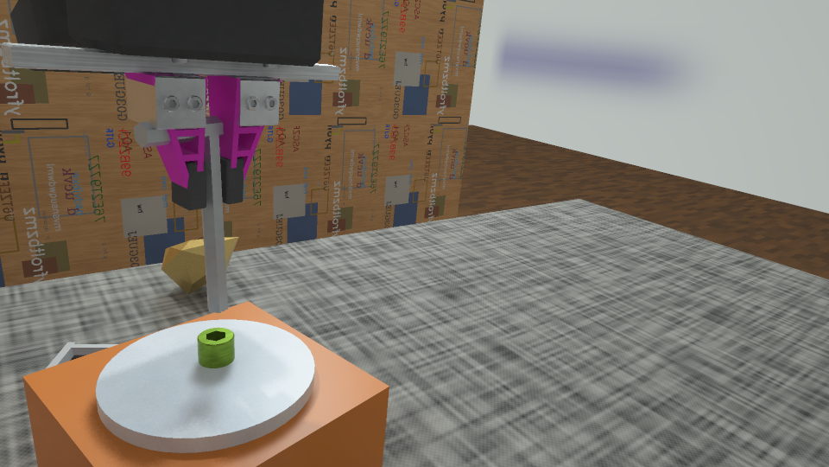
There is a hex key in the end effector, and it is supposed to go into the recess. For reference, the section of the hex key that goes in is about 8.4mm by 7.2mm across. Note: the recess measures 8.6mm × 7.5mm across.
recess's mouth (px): x=215, y=335
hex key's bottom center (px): x=217, y=309
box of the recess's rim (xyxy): [206, 330, 225, 340]
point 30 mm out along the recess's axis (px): x=213, y=269
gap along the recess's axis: 12.0 mm
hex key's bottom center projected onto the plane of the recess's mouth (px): x=218, y=334
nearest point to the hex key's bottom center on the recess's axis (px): x=215, y=310
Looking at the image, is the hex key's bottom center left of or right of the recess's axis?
right
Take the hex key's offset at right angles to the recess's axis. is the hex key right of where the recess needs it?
yes
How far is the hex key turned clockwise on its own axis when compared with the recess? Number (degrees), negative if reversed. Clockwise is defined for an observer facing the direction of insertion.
-8
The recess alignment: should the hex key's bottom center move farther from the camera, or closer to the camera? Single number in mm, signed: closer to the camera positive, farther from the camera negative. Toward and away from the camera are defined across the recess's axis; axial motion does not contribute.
+0.6
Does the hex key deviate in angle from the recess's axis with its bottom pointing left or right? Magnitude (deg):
1° right
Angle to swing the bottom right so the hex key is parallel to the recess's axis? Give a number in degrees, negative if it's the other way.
-1
